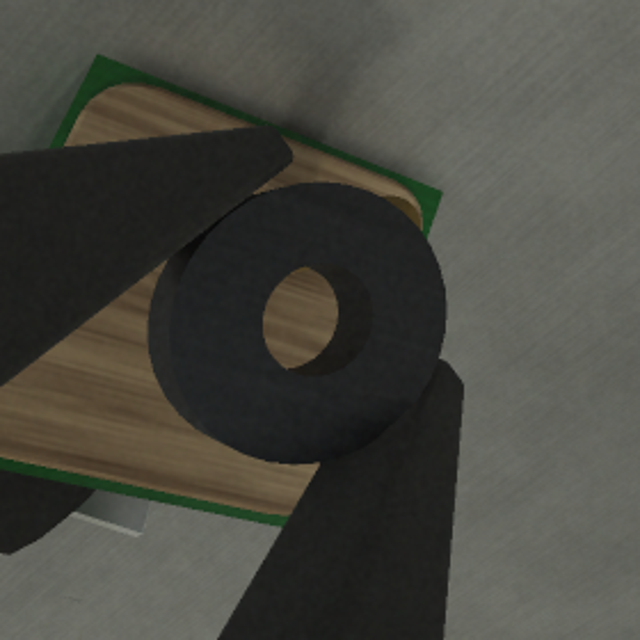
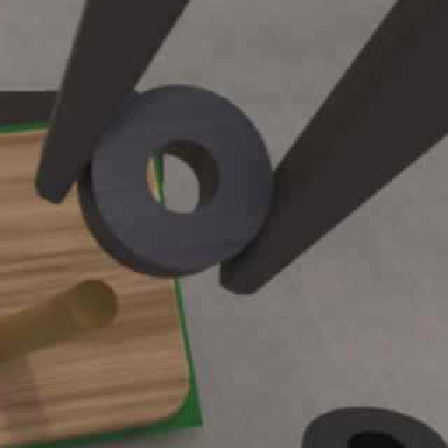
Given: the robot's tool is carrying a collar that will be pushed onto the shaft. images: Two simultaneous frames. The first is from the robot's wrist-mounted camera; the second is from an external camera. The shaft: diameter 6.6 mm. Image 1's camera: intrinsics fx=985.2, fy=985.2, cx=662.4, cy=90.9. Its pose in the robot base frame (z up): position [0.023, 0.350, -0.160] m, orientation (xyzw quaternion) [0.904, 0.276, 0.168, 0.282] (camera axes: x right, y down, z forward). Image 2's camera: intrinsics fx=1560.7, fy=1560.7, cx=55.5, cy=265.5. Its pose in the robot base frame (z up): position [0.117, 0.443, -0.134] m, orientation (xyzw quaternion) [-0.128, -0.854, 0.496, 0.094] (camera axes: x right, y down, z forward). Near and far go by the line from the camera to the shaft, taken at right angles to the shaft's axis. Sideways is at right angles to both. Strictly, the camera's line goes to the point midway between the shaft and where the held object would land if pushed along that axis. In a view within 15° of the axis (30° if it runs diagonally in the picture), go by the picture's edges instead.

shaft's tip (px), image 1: [391, 226]
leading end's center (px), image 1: [287, 316]
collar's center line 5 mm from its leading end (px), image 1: [305, 318]
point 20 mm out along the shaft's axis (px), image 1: [466, 209]
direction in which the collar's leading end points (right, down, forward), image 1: [-0.61, 0.15, 0.78]
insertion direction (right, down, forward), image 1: [-0.56, 0.19, 0.81]
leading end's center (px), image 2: [164, 189]
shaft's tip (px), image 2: [94, 304]
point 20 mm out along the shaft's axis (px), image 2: [143, 283]
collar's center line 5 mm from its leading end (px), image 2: [175, 182]
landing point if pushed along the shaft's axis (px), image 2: [141, 202]
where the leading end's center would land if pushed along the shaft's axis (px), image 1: [264, 316]
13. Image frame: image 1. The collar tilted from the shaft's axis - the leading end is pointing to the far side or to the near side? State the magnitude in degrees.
3° to the near side
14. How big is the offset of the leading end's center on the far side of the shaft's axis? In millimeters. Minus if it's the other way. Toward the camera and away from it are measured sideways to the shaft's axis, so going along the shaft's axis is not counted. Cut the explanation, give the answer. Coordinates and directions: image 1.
-14
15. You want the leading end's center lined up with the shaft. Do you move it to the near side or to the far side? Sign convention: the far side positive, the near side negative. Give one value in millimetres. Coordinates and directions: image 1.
14
